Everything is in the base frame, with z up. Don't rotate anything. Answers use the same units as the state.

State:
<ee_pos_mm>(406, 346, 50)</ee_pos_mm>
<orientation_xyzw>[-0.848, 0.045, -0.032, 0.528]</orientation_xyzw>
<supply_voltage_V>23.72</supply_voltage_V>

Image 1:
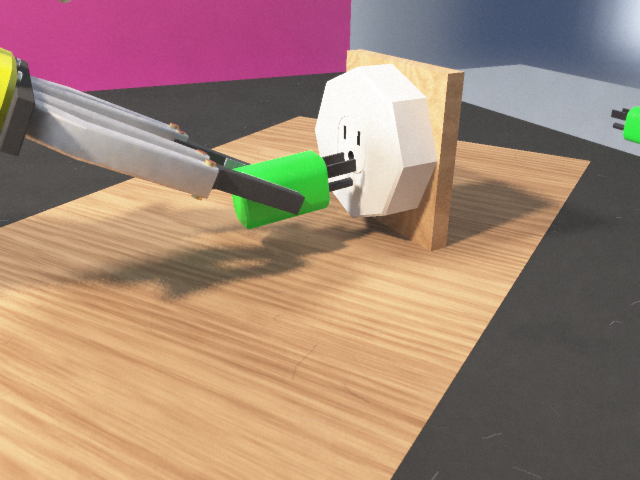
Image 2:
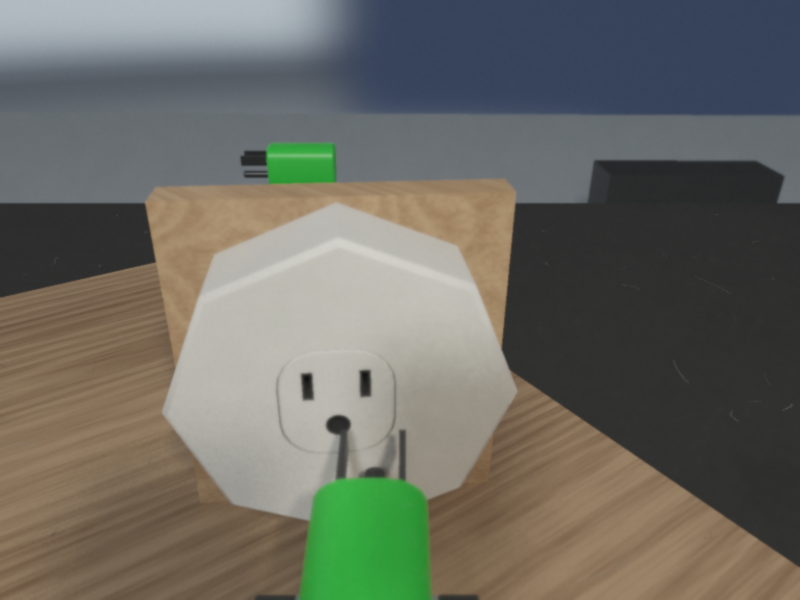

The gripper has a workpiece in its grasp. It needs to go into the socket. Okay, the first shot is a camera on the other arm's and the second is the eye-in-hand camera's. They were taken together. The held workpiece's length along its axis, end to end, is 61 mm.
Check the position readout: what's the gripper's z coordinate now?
50
